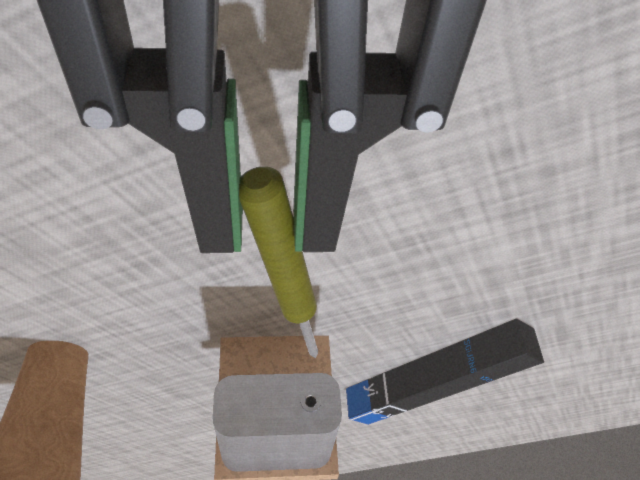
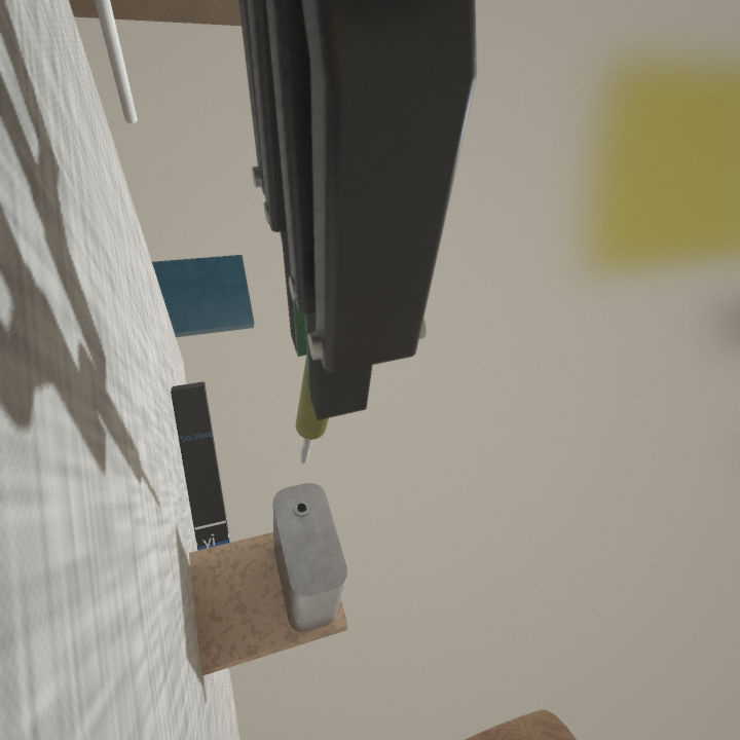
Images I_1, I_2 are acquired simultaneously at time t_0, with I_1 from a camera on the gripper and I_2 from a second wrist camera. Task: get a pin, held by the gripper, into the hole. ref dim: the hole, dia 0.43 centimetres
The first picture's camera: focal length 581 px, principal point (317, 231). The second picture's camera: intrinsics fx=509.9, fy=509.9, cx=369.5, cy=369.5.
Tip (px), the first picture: (315, 357)
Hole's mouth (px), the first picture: (310, 401)
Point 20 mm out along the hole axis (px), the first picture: (314, 381)
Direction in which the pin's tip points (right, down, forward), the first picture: [0.13, 0.58, 0.81]
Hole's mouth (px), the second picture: (301, 507)
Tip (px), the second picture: (302, 463)
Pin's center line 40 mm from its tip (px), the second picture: (312, 419)
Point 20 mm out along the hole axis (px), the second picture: (303, 484)
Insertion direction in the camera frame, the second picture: [-0.13, 0.66, 0.74]
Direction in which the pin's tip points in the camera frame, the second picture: [-0.19, 0.51, 0.84]
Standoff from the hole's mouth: 38.1 mm
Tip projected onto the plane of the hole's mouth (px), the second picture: (299, 509)
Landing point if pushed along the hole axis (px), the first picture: (309, 398)

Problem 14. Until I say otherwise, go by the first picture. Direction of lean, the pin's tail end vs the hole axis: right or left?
Left

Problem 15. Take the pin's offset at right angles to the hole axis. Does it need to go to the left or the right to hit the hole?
right

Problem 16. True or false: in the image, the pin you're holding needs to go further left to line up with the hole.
False

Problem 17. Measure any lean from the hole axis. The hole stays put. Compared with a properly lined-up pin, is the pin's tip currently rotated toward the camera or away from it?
The tip is rotated 2° away from the camera.
